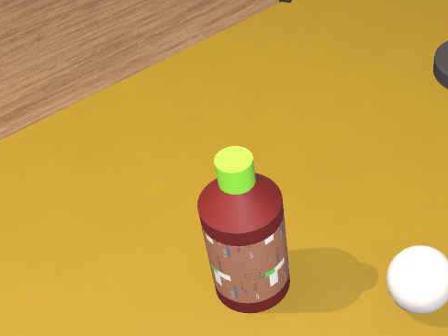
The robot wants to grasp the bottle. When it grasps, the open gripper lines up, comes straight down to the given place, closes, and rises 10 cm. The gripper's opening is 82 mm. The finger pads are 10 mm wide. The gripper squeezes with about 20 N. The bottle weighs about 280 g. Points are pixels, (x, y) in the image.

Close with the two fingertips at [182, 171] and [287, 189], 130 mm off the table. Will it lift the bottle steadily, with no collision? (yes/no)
yes
